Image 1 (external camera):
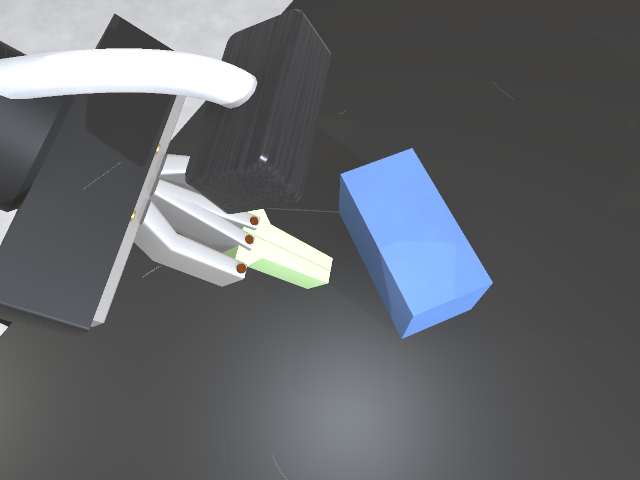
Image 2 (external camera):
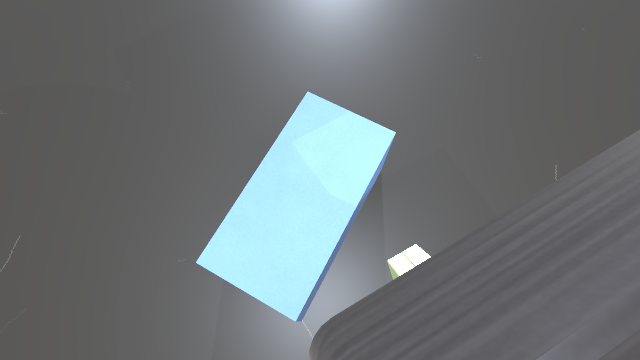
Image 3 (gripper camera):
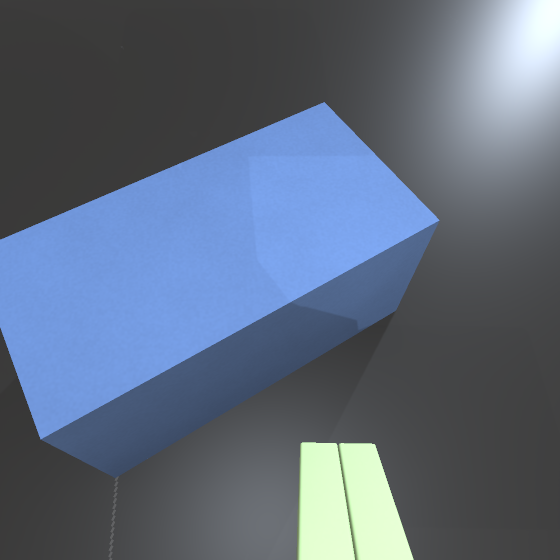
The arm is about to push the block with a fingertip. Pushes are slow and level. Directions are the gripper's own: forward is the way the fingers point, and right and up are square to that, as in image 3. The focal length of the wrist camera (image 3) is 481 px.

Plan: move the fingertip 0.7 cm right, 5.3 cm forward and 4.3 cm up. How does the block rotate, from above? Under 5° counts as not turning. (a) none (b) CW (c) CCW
c

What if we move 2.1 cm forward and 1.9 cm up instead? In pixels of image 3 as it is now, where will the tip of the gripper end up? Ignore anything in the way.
(329, 351)

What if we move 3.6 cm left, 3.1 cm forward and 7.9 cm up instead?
(170, 67)

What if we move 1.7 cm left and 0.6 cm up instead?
(253, 456)

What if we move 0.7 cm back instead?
(338, 506)

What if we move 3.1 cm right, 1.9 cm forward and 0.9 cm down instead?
(451, 452)

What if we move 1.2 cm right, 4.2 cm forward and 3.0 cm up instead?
(370, 274)
